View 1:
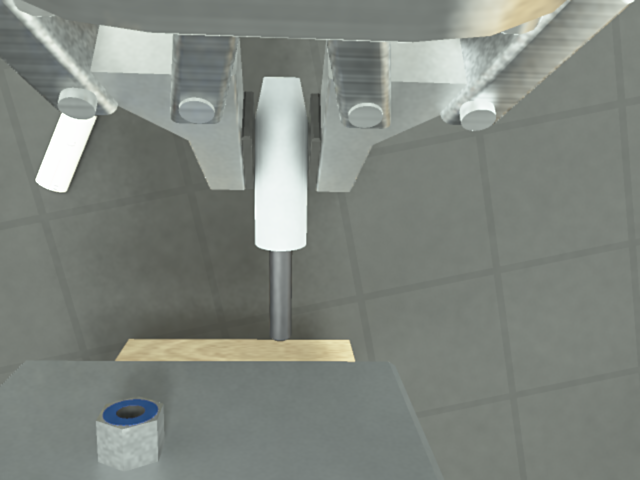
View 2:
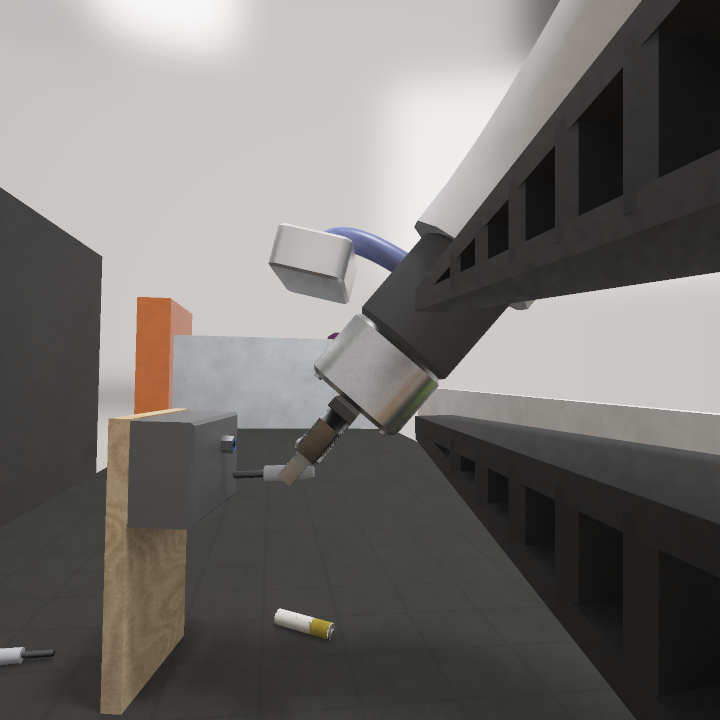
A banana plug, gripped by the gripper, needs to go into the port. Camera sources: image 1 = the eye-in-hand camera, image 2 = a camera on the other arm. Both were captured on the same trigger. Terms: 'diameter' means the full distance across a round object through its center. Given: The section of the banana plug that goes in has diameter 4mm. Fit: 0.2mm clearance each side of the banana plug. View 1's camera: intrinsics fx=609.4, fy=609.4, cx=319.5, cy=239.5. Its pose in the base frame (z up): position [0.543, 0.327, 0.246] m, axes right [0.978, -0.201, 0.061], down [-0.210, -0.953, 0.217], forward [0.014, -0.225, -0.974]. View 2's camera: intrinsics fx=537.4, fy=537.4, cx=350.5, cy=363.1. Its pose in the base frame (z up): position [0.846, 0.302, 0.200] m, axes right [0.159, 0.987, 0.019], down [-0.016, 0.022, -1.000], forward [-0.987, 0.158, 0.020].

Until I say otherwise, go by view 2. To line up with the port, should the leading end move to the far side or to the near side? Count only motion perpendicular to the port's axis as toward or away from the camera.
Far side

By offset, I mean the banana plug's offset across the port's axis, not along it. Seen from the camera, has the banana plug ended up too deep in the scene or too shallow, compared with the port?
Too shallow

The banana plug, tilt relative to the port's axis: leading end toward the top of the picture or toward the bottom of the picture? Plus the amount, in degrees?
4° down

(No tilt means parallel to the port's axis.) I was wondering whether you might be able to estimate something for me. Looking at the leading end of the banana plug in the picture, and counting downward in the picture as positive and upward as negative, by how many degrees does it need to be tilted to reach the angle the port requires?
-4°
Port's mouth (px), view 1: [130, 412]
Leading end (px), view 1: [280, 338]
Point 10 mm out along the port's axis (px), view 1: [128, 353]
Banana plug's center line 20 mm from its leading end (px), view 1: [280, 232]
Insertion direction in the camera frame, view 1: [-0.03, 0.98, 0.22]
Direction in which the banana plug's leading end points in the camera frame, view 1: [-0.02, 0.96, 0.29]
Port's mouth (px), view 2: [234, 444]
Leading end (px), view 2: [233, 475]
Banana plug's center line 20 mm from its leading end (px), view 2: [268, 473]
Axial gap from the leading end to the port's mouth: 7 mm
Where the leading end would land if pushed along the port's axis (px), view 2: [221, 474]
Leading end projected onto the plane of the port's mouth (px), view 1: [279, 374]

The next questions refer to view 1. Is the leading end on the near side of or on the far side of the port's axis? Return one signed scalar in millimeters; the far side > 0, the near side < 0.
11

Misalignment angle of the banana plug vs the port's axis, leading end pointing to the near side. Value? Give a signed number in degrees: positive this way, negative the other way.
-4

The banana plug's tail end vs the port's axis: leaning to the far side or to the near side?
Near side
